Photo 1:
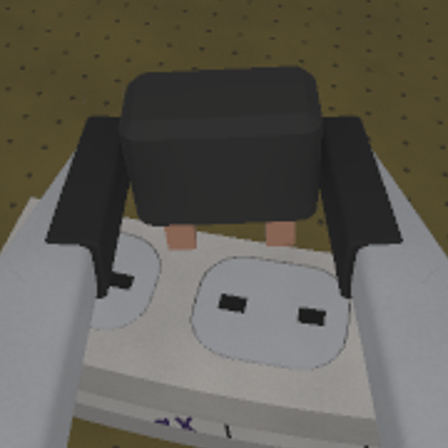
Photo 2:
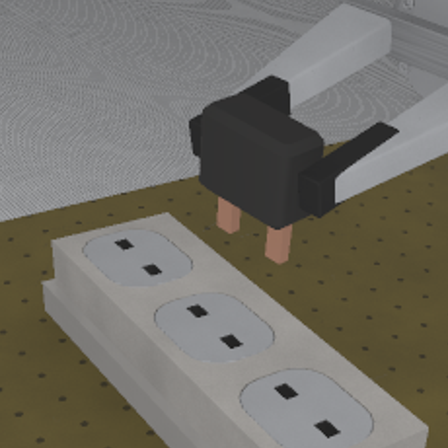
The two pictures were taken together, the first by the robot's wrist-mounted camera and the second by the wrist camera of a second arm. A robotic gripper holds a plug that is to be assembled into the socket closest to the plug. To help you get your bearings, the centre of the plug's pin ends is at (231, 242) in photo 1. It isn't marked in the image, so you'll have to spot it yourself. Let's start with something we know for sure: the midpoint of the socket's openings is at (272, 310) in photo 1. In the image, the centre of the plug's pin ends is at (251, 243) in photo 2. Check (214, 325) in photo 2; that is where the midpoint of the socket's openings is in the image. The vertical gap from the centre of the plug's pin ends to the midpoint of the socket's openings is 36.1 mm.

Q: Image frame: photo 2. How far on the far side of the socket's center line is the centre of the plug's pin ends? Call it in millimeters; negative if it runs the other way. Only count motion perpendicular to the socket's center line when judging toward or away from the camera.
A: -5.5
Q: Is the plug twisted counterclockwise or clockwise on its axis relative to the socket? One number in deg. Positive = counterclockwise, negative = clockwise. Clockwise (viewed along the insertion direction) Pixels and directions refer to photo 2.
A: 12.0
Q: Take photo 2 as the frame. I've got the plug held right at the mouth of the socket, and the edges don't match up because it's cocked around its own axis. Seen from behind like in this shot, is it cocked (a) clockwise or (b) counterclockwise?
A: b
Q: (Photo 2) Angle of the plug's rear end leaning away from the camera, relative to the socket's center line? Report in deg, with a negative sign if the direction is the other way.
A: -3.7
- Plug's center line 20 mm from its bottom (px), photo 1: (226, 182)
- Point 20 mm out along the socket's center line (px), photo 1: (277, 268)
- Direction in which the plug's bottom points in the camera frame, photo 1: [0.06, 0.80, 0.59]
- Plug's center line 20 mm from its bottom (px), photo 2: (257, 188)
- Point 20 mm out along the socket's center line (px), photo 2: (215, 276)
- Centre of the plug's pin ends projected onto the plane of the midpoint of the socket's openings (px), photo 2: (247, 336)
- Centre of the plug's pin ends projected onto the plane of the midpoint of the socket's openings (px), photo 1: (227, 322)
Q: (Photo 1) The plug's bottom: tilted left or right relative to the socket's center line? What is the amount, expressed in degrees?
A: 4.3° right
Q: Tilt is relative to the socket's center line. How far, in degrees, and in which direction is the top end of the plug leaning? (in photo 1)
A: 4.3° to the left
